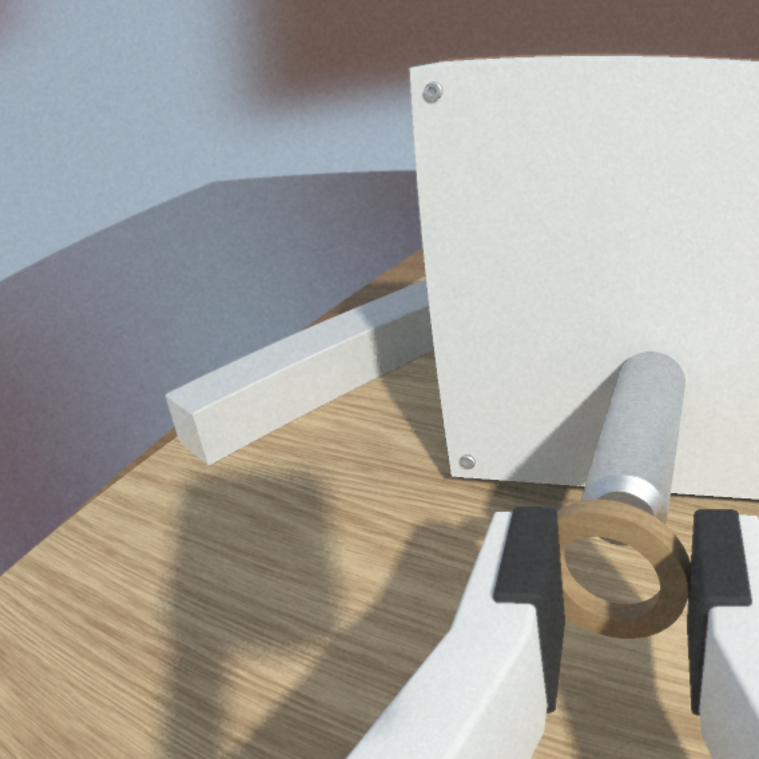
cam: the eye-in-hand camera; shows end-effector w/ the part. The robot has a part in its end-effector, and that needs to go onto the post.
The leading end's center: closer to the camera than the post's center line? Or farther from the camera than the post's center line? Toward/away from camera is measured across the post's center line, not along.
farther
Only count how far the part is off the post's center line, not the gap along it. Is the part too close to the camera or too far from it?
Too far
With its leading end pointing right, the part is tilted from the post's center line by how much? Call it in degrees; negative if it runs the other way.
+8.0
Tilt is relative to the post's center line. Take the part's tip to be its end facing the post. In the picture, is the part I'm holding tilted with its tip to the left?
No
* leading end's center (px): (614, 564)
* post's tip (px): (621, 518)
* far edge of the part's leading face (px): (602, 617)
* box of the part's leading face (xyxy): [539, 498, 692, 622]
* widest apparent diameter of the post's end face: 66 px
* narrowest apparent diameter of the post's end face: 52 px
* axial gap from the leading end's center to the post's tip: 7.4 mm
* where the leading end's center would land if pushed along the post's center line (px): (620, 537)
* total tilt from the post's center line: 8.2 degrees
